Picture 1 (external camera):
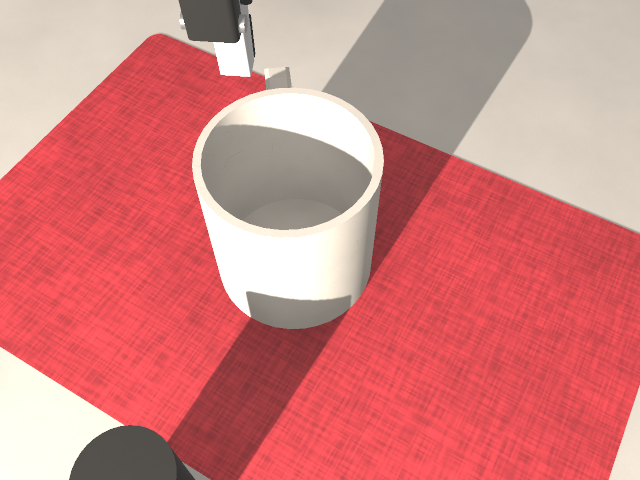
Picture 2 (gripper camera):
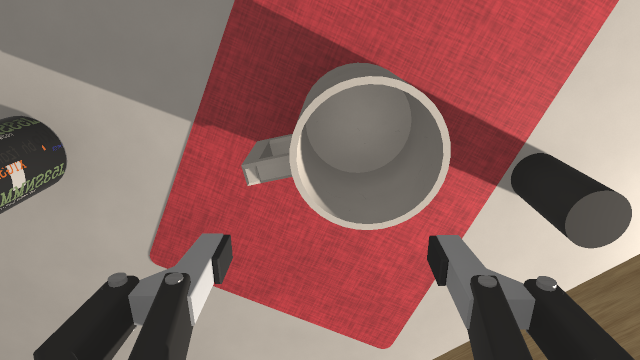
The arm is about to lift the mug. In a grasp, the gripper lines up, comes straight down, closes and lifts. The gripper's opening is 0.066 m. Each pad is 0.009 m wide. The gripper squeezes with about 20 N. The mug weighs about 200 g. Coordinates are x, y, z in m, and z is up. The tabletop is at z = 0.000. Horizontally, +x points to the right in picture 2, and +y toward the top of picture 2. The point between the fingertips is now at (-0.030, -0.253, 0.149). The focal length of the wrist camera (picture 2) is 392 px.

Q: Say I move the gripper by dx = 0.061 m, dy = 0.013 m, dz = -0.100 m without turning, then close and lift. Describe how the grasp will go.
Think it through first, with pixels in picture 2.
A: Open fingertips: (380, 135) and (498, 135)
Their height above the table: 0.049 m
Way in: clear.
The fingers overlap it by 0.034 m from their tips.
Width at the pads: 0.003 m
Once gripped, the pads press on it head-on.
Weight: about 200 g
Center of mass: (352, 136), 0.043 m horizontally from the middle of where it's gripped
The pads can hold that.
Answer: It's held firmly, and lifts cleanly.

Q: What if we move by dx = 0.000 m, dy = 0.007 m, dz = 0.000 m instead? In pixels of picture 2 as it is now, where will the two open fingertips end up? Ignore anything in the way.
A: (230, 227) and (429, 228)

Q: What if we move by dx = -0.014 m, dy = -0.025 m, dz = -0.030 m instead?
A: (220, 260) and (372, 261)

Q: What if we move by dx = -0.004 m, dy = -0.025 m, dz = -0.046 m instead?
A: (250, 241) and (391, 242)

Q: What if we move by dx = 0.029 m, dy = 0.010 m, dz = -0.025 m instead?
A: (318, 192) and (489, 192)

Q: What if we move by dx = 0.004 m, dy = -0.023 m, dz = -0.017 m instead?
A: (256, 275) and (422, 276)

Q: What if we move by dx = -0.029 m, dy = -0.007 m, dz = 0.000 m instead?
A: (151, 262) and (341, 264)

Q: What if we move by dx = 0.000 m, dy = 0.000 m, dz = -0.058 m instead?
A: (260, 183) and (398, 184)
